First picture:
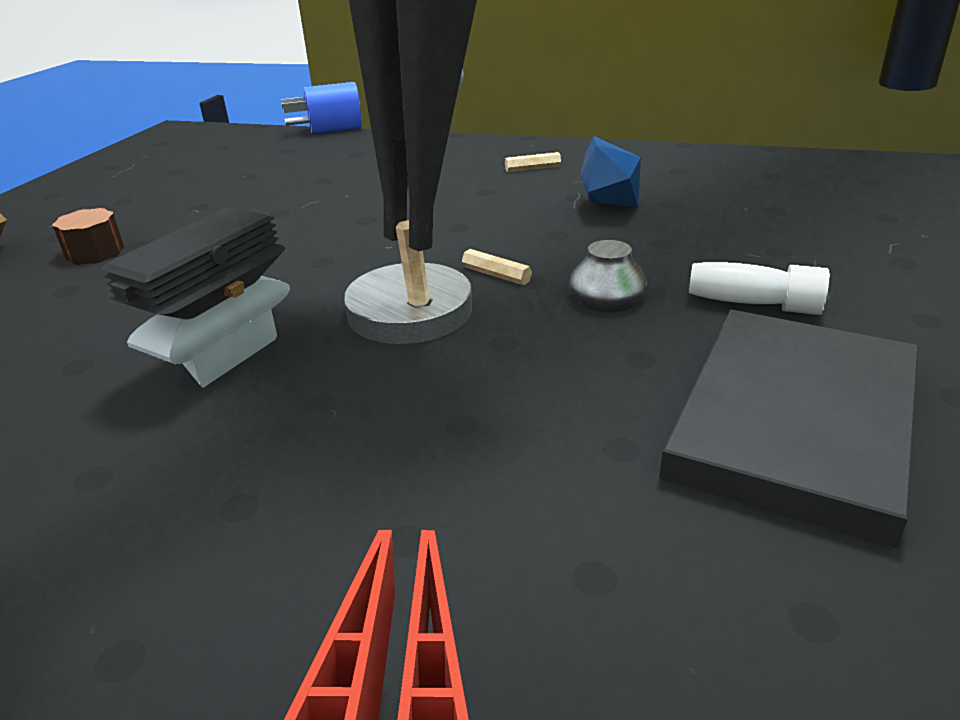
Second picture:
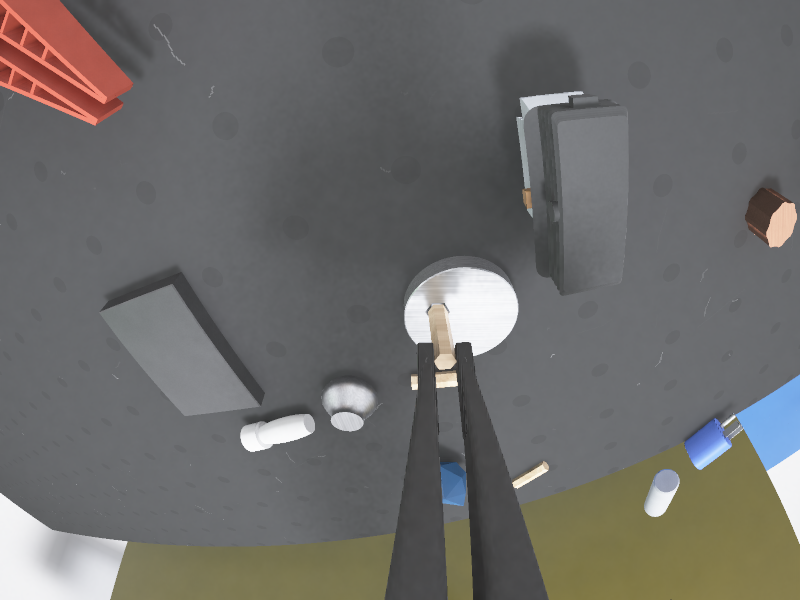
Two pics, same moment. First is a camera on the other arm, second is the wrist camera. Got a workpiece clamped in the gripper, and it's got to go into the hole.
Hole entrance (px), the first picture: (420, 301)
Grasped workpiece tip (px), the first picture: (419, 300)
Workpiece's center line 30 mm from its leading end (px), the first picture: (408, 231)
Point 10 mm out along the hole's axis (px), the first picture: (417, 278)
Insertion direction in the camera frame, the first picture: [0.04, 0.83, 0.55]
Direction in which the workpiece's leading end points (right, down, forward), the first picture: [0.09, 0.81, 0.59]
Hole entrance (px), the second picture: (437, 311)
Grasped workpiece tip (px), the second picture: (437, 311)
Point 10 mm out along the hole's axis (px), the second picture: (439, 326)
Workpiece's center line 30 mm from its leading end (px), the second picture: (444, 357)
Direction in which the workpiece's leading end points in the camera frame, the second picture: [-0.01, -0.54, 0.84]
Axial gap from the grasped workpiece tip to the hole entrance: 0.4 mm
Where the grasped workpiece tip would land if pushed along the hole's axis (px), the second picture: (437, 311)
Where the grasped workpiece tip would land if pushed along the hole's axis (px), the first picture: (419, 301)
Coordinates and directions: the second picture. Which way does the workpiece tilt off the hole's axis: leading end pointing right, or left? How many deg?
Left, 1 degree
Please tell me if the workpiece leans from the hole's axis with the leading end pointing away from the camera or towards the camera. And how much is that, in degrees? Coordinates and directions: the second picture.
Away, 4 degrees
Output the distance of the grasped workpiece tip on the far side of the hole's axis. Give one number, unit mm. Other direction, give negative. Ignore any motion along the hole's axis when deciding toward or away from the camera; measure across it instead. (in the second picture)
-0.4
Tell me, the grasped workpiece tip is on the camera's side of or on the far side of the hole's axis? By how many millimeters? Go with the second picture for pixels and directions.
Camera's side, 0.4 mm
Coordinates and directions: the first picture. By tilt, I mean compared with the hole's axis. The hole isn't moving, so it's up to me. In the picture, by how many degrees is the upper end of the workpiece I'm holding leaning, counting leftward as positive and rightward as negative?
3°
